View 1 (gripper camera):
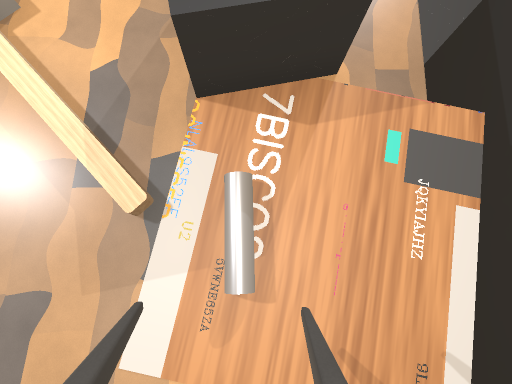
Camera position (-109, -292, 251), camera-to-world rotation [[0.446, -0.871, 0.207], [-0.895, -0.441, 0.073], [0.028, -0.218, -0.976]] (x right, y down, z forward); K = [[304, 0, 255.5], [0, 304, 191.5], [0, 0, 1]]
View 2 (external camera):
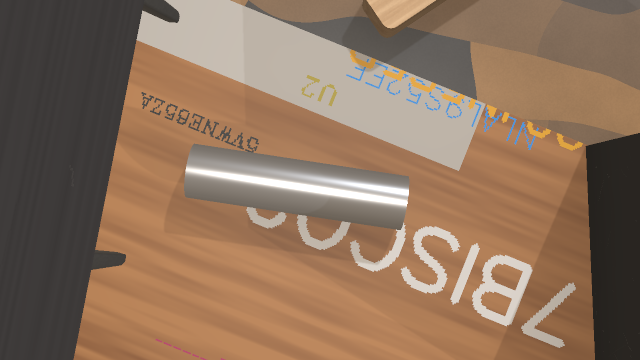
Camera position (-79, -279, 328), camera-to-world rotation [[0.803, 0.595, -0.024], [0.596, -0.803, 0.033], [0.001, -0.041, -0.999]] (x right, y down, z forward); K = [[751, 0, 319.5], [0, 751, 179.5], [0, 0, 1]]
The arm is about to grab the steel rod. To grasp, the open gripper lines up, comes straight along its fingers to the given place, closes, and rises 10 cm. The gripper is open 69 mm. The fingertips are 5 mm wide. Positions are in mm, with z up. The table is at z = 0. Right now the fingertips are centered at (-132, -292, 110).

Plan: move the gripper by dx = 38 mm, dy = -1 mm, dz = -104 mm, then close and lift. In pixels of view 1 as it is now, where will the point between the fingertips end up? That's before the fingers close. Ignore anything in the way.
(256, 243)

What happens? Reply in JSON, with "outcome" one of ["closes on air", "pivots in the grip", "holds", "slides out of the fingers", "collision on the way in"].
{"outcome": "holds"}
